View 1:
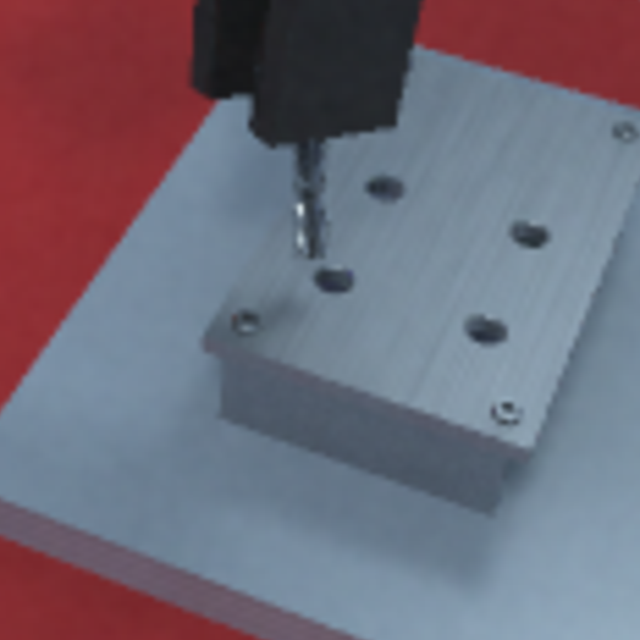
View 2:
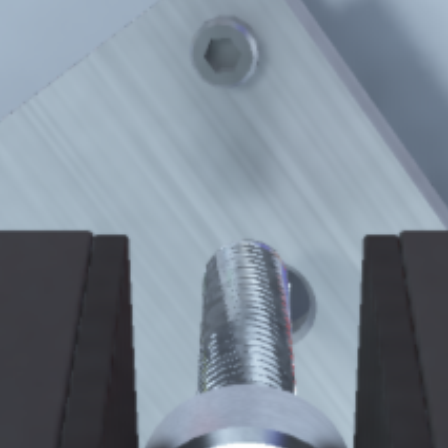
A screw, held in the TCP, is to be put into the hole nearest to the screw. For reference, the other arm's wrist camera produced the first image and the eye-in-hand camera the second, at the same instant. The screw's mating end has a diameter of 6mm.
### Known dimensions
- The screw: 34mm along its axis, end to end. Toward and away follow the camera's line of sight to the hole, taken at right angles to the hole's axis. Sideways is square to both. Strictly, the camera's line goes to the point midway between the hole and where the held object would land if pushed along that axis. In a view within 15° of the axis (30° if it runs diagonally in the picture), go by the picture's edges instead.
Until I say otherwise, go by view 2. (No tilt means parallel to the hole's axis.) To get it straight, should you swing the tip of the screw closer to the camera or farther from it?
closer
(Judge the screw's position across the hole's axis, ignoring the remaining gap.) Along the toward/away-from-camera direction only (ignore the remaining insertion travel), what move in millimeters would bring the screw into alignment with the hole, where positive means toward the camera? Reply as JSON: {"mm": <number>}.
{"mm": -5.2}
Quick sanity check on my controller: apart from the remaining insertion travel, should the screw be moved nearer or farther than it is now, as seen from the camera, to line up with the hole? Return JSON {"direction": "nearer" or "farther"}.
{"direction": "farther"}
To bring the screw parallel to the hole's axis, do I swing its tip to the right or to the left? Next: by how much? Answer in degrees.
10° right
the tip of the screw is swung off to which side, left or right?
left
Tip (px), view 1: (311, 251)
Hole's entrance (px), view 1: (334, 278)
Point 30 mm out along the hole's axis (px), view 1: (354, 142)
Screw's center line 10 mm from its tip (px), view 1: (310, 199)
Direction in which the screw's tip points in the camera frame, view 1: [0.07, 0.86, 0.50]
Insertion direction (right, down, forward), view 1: [-0.03, 0.77, 0.64]
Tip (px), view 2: (246, 278)
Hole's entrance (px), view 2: (267, 304)
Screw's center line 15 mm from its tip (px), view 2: (246, 370)
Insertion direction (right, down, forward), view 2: [0.20, -0.43, 0.88]
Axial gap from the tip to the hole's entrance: 8.6 mm
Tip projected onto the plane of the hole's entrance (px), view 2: (268, 234)
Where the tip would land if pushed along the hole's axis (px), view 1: (306, 288)
